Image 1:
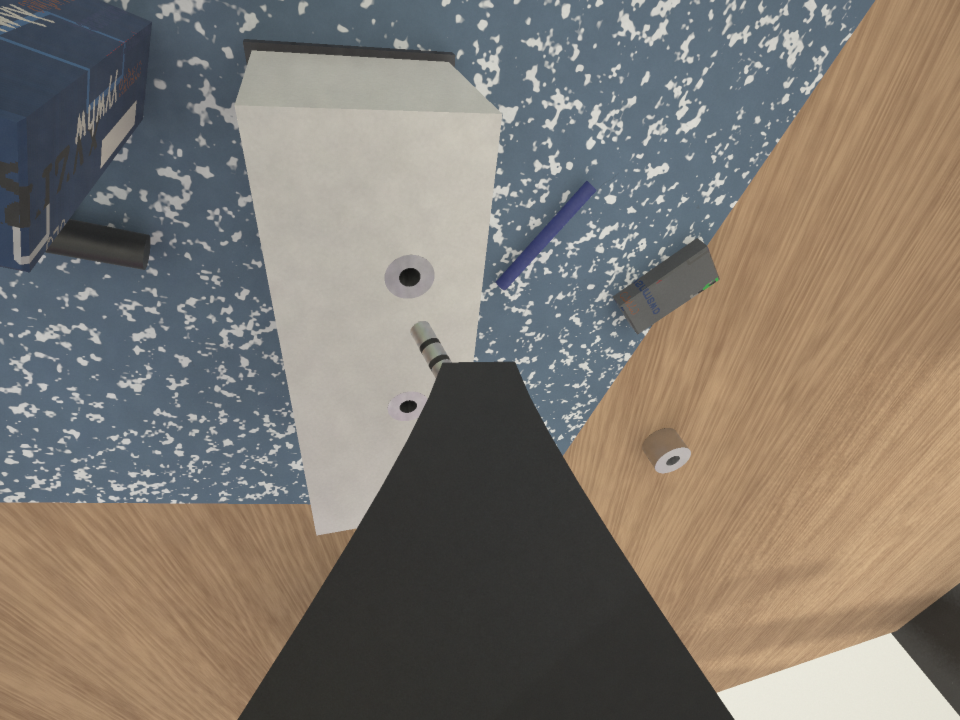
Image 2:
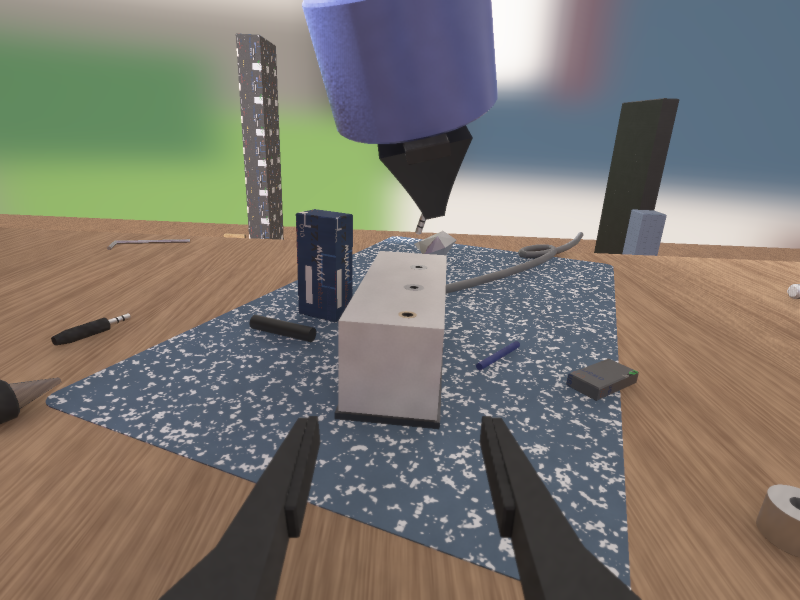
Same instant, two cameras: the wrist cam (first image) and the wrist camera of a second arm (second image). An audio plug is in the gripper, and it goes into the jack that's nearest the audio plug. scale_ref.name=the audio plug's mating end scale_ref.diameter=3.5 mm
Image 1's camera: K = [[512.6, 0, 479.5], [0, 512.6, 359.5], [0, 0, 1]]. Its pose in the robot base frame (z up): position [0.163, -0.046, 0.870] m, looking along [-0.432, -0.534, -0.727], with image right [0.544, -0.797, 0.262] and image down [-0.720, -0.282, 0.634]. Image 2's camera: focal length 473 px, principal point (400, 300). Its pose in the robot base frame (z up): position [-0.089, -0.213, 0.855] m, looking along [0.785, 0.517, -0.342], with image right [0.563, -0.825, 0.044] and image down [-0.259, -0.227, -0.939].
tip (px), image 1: (418, 326)
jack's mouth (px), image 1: (409, 277)
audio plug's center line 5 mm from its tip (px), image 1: (431, 348)
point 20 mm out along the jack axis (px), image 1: (429, 339)
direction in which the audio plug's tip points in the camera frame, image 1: [-0.47, -0.76, 0.44]
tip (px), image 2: (417, 233)
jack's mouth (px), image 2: (418, 267)
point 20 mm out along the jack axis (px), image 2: (420, 231)
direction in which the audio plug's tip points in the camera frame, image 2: [-0.28, 0.76, 0.58]
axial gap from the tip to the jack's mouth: 18.4 mm
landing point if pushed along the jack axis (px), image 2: (416, 266)
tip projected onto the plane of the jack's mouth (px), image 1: (401, 270)
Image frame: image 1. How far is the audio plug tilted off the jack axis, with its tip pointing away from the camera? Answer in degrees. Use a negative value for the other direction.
-19
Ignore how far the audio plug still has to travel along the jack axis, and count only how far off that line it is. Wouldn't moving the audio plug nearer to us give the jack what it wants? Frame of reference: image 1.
No
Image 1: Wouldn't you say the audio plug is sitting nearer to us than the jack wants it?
Yes
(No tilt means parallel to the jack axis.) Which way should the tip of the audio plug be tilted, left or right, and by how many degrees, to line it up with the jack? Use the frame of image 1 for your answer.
Right, 11 degrees
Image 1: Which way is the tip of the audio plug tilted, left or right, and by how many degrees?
Left, 11 degrees
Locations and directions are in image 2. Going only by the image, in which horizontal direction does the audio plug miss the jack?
Leftward
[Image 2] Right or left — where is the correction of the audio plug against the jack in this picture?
Right
